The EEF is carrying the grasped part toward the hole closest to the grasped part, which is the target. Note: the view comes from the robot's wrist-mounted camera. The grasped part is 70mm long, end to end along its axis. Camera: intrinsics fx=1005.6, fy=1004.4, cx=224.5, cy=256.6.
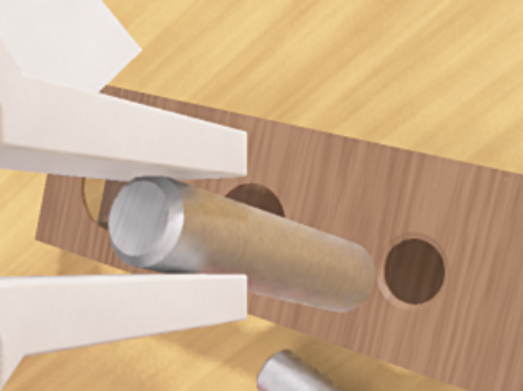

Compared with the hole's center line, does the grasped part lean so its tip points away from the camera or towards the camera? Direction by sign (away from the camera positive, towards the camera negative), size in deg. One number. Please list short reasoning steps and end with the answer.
Tip at (346, 277)
50 mm back along its center line: (210, 238)
If it were straight, that would be at (210, 282)
The difference has a component of 0.2 px towards the camera
At about 4.81 px/mm, that's 0.2 / 4.81 = 0.0 mm
Its rear end leans asin(0.0 / 50) = 0° that way
=> 0

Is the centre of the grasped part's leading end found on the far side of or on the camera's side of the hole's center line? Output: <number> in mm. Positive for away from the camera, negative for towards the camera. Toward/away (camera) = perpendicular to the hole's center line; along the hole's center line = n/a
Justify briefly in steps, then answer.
Tip at (346, 277), hole at (412, 271)
Gap along the axis ≈ 36.6 mm
Pushed straight in, it lands at (416, 275)
Its miss has a component of 4.1 px towards the camera
Scale that way ≈ 3.86 px/mm
Offset = 4.1 / 3.86 = 1.1 mm
=> -1.1

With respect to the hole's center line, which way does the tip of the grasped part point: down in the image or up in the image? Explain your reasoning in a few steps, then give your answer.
Tip at (346, 277)
50 mm back along its center line: (210, 238)
If it were straight, that would be at (210, 282)
The difference has a component of 43.8 px up in the image
At about 5.86 px/mm, that's 43.8 / 5.86 = 7.5 mm
Its rear end leans asin(7.5 / 50) = 9° that way, so its tip points down in the image
=> down

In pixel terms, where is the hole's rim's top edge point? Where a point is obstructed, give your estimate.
(410, 238)

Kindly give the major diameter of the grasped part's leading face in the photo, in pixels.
56 px

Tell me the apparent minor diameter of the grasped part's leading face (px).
49 px

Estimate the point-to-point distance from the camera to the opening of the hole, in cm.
24.7 cm

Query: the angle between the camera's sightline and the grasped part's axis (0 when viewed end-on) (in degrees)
29 degrees

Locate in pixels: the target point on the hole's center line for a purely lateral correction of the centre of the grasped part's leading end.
(341, 273)
